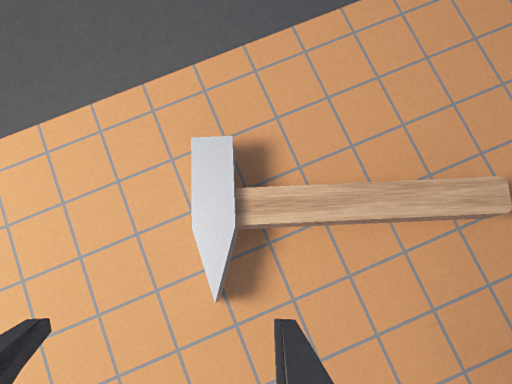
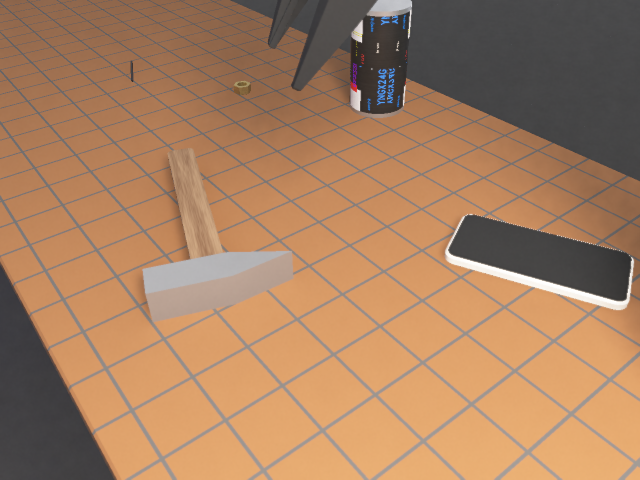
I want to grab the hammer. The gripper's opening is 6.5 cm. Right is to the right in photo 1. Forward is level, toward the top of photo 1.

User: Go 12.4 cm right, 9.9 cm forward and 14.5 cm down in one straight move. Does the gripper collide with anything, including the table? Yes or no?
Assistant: No
